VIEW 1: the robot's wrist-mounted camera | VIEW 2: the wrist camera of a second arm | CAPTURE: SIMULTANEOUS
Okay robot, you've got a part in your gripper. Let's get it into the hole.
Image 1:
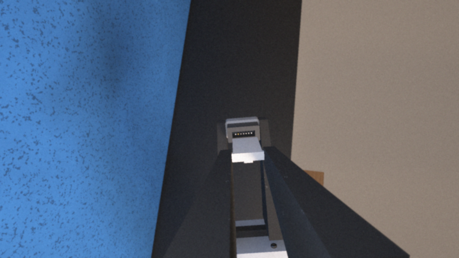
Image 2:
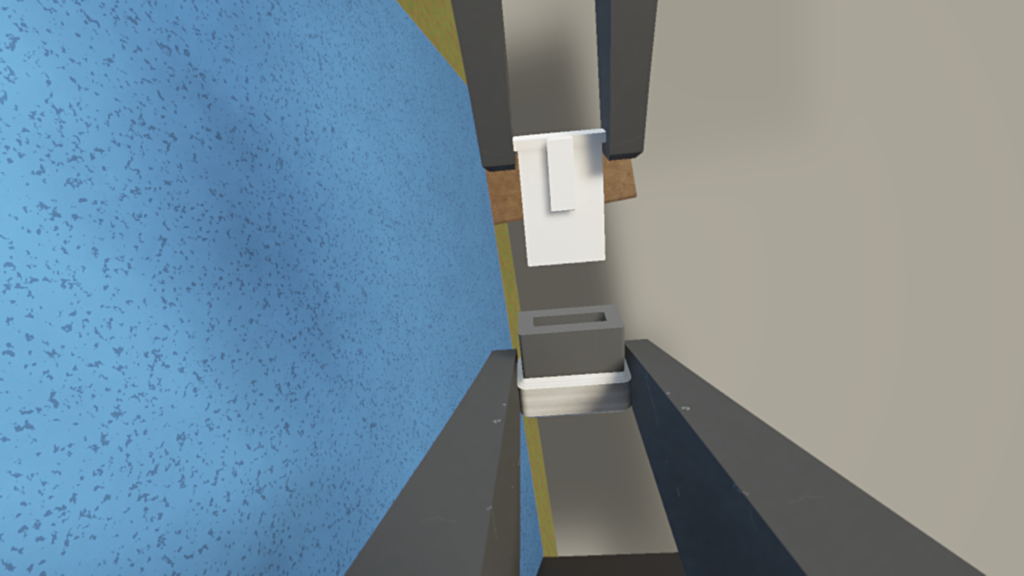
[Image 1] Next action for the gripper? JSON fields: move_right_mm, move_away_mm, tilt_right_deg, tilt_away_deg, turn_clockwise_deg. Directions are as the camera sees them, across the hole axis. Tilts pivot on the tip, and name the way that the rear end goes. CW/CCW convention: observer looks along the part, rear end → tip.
{"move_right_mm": 0.0, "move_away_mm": 0.0, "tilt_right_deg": 0, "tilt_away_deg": 0, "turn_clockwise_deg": 0}
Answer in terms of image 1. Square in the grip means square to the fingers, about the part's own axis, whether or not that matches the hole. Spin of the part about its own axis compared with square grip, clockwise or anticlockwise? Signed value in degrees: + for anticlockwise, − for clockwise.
0
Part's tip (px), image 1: (244, 140)
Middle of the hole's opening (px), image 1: (243, 134)
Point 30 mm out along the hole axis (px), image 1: (246, 148)
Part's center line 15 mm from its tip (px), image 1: (246, 148)
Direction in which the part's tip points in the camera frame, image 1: [0.00, -0.28, 0.96]
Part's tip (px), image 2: (565, 260)
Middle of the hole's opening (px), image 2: (569, 319)
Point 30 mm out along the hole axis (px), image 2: (562, 196)
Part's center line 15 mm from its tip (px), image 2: (562, 195)
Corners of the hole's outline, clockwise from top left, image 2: (532, 317), (604, 311), (607, 321), (533, 326)
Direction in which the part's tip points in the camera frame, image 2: [0.10, 0.91, 0.41]
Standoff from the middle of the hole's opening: 15.1 mm
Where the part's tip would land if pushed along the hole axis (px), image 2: (569, 319)
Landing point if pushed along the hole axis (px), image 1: (243, 134)
